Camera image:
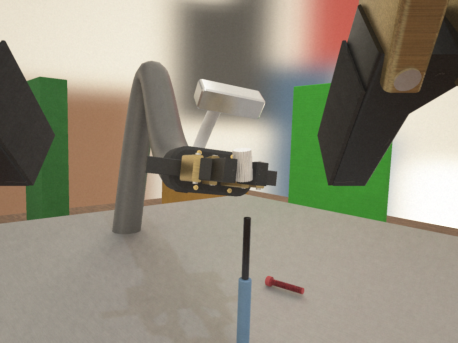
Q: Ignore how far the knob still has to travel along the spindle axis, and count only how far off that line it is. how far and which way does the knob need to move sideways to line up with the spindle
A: 4.3 mm right

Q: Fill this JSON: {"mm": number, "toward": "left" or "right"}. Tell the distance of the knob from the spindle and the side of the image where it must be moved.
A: {"mm": 4.3, "toward": "right"}

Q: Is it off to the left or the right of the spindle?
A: left

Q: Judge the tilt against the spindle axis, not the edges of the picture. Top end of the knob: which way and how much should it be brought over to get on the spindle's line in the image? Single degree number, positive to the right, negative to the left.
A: 4°

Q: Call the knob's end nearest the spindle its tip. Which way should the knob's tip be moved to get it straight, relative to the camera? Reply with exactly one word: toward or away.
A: toward
